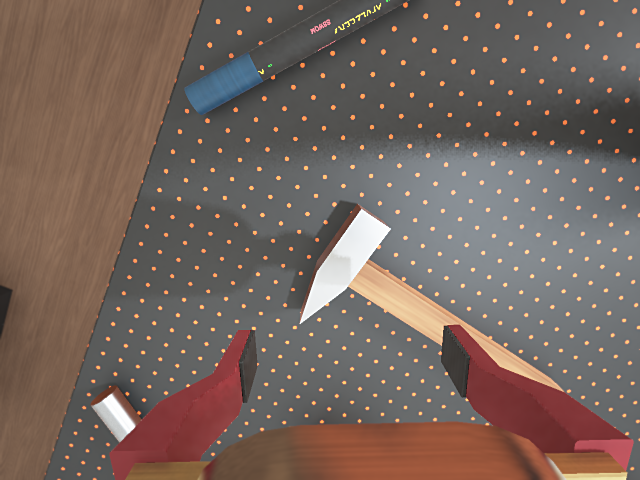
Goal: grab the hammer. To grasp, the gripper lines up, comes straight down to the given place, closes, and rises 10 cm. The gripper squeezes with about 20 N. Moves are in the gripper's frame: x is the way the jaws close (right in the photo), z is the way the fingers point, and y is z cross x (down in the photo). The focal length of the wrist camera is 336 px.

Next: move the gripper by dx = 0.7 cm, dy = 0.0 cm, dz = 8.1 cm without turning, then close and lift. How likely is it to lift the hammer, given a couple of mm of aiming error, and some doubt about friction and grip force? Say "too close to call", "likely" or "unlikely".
too close to call
